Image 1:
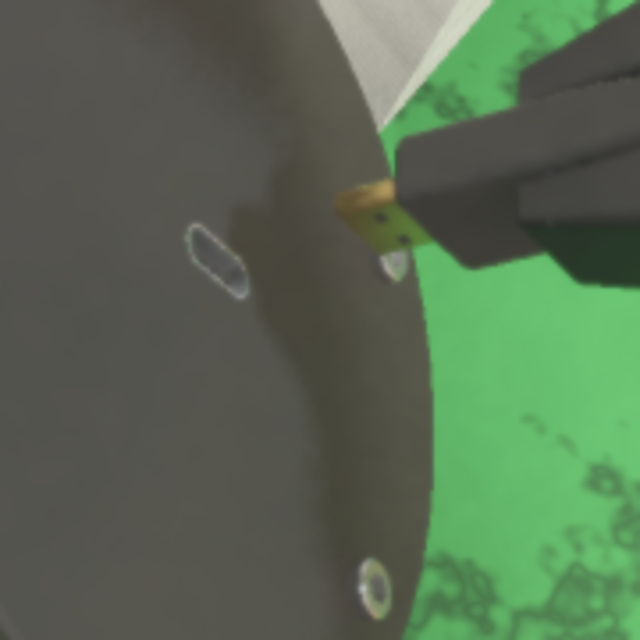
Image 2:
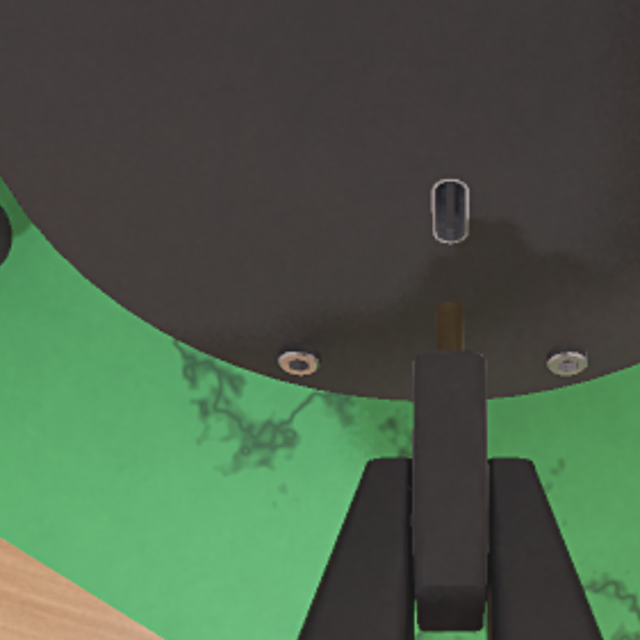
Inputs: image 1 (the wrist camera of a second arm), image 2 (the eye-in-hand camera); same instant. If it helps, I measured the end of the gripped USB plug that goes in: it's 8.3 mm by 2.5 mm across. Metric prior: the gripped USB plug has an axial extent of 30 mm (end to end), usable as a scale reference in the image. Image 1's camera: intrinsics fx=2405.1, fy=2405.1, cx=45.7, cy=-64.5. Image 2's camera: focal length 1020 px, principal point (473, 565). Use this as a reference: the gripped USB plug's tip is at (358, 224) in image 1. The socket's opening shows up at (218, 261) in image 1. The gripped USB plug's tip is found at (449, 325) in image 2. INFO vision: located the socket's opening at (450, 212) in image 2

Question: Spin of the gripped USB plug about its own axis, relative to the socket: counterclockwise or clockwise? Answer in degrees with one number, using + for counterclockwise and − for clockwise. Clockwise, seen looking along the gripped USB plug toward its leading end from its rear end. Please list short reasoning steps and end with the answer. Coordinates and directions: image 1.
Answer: Across its leading end, its midline runs from (357, 237) to (359, 212)
Matched to the socket, that would run from (357, 237) to (359, 212)
So it's rolled about 0°
=> 0
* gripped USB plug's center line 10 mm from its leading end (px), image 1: (465, 197)
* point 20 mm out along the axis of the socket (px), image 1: (421, 209)
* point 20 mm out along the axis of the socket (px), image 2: (450, 377)
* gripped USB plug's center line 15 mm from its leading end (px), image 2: (450, 461)
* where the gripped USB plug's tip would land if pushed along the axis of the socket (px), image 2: (449, 210)
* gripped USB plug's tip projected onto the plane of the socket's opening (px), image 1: (216, 260)
